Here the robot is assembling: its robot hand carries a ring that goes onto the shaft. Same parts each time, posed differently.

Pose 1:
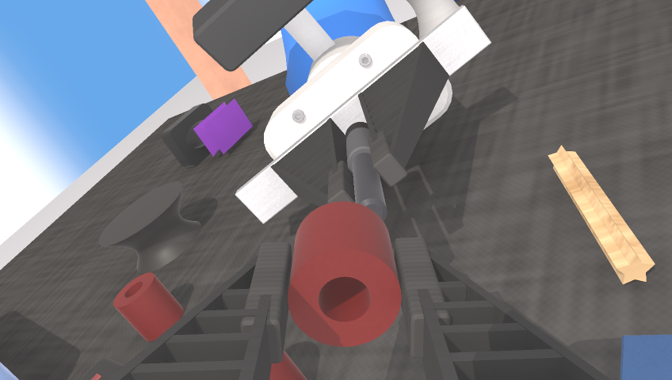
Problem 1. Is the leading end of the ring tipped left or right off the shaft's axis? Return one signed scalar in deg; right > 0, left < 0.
0
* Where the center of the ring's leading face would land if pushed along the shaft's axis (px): (341, 211)

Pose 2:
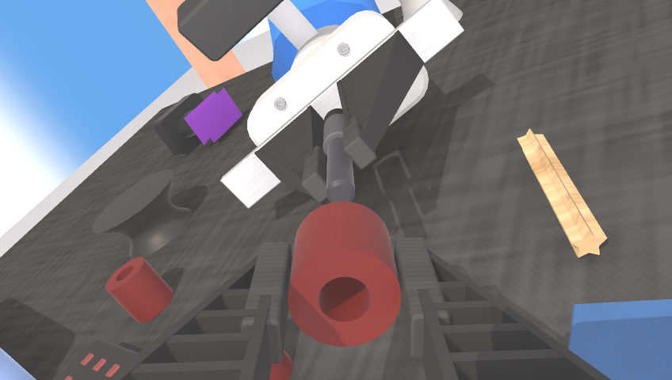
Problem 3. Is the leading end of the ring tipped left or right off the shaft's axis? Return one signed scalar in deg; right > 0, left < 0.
0
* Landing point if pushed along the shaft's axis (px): (340, 194)
